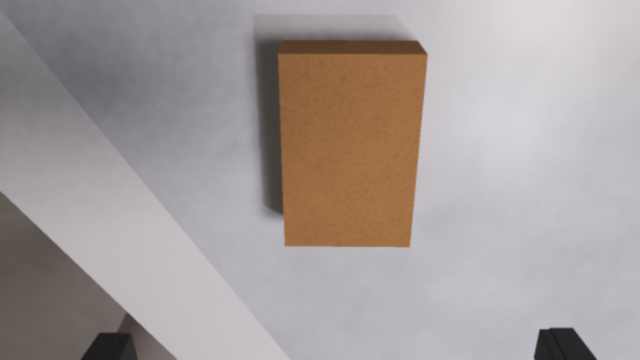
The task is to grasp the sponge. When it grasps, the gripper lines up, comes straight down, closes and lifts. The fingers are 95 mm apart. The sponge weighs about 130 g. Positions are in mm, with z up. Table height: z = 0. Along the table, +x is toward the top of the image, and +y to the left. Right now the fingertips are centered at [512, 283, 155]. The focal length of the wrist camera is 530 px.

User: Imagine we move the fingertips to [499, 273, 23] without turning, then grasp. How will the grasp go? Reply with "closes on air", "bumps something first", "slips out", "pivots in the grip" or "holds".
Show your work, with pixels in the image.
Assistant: Open fingertips: [249, 162] and [452, 158]
Their height above the table: 23 mm
Way in: clear.
The fingers overlap it by 4 mm from their tips.
Width at the pads: 62 mm
Once gripped, the pads press on it head-on.
Weight: about 130 g
Center of mass: [348, 147], 3 mm horizontally from the middle of where it's gripped
The pads can hold that.
Answer: holds
